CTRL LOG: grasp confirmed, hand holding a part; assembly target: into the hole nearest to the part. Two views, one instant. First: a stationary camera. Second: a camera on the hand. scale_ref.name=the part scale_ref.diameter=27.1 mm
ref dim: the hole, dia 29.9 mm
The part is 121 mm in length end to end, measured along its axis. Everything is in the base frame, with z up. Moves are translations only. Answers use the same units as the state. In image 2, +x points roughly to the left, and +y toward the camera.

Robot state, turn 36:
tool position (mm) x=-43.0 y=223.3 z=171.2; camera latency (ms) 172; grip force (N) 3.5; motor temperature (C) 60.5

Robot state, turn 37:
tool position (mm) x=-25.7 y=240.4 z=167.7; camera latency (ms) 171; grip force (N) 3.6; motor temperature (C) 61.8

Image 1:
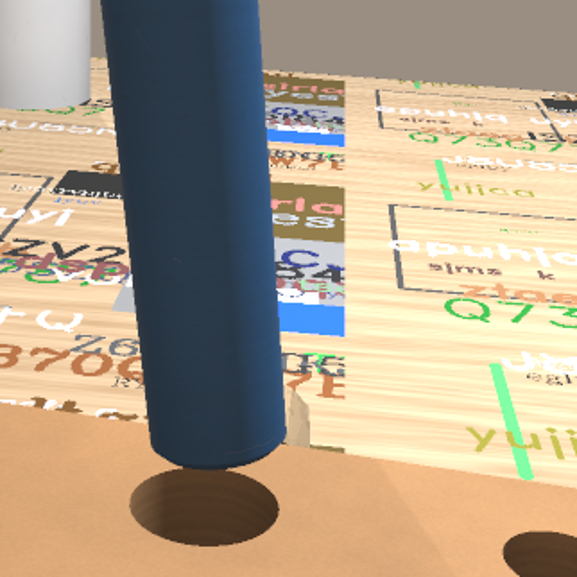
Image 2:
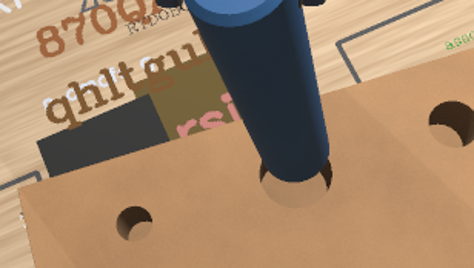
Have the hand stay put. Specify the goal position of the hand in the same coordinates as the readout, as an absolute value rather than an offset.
x=-25.7 y=240.4 z=167.7
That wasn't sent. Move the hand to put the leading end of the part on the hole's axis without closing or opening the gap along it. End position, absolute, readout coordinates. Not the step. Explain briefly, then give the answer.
Now at x=-25.7 y=240.4 z=167.7
Move by x=-0.5 y=5.4 z=0.0
x: -25.7 - 0.5 = -26.2
y: 240.4 + 5.4 = 245.8
z: 167.7 + 0.0 = 167.7
=> x=-26.2 y=245.8 z=167.7
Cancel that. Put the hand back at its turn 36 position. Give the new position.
x=-43.0 y=223.3 z=171.2
